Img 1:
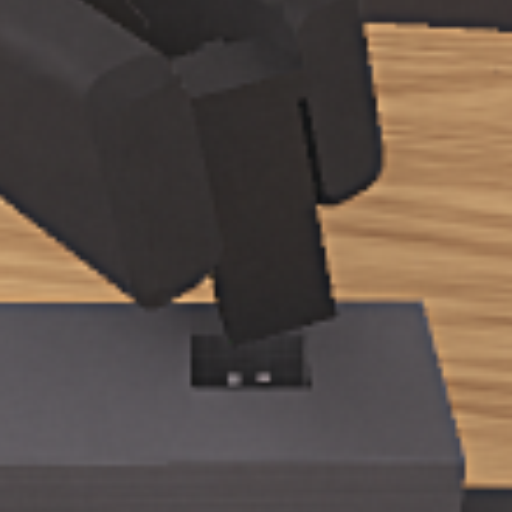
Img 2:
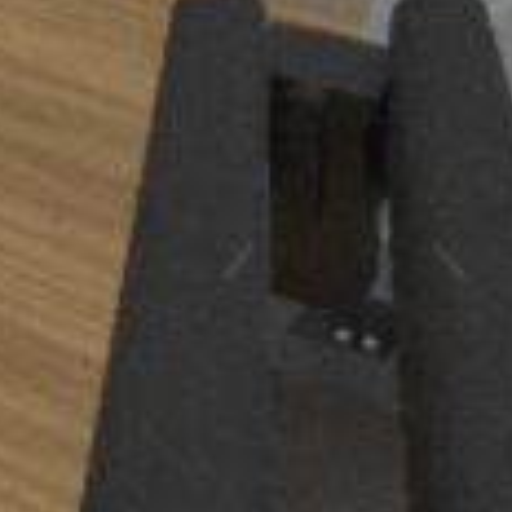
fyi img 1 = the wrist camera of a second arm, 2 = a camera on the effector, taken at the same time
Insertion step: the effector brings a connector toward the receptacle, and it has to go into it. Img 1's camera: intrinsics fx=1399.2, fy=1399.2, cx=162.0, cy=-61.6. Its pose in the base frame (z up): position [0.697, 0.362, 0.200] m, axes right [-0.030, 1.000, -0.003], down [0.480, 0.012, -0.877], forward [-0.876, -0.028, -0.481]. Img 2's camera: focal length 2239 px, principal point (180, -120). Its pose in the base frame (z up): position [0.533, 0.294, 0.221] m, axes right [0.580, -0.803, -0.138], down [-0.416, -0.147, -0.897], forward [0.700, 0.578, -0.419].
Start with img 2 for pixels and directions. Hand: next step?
Swing the connector's back end 9 degrees to the left and 6 degrees away from the viewer, pivoting on its tip. Twist it 10 degrees clockwise, as seen from its back end. Move the connector 1.9 mm to the right. Then slide it straight in.
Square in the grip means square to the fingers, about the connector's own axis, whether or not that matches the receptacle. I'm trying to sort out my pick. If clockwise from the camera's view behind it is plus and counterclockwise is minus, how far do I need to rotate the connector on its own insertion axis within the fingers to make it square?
-21°
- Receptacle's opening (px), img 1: (249, 361)
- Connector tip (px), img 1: (276, 312)
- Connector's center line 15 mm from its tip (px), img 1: (236, 119)
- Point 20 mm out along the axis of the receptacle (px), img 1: (258, 96)
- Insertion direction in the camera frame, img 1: [0.00, 0.91, 0.42]
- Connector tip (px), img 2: (316, 284)
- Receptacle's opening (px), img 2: (353, 320)
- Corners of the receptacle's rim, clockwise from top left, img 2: (322, 284), (422, 310), (385, 359), (284, 331)
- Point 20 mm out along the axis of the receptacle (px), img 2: (307, 67)
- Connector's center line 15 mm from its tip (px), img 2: (322, 106)
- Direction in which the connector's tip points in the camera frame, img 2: [0.01, 0.83, 0.56]
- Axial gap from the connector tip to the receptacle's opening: 3.2 mm
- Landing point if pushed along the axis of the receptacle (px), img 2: (324, 323)
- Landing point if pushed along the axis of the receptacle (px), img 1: (274, 351)
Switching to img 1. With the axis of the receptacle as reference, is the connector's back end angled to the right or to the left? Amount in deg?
Left, 11 degrees
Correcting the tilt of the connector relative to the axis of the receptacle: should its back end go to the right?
Yes
